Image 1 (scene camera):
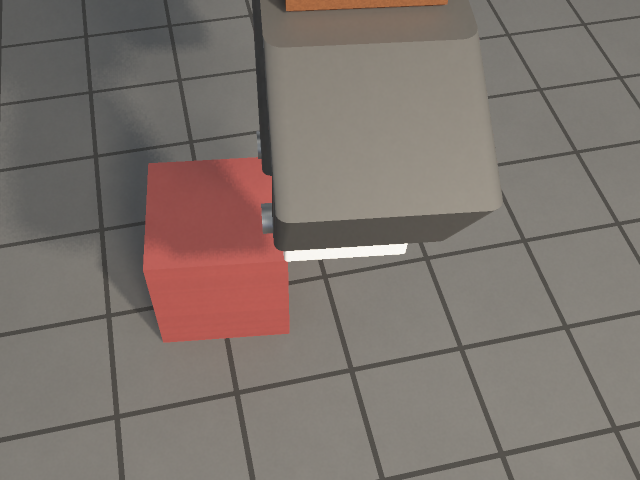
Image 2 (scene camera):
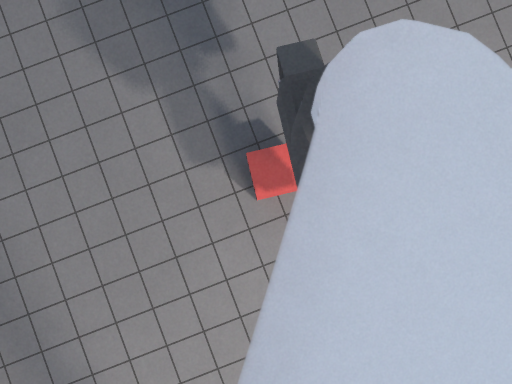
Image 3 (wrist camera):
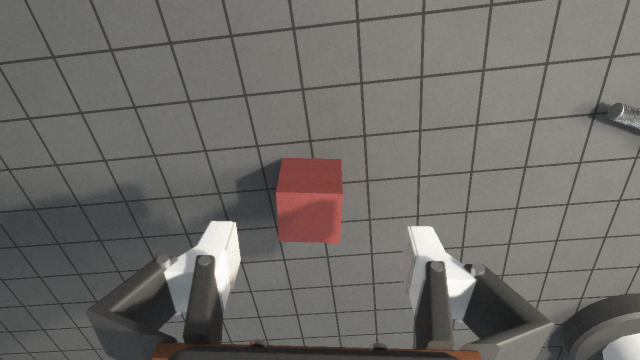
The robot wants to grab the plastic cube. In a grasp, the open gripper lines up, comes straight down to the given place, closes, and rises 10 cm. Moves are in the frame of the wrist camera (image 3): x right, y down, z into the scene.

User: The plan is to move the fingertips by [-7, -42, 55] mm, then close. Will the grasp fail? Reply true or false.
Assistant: true
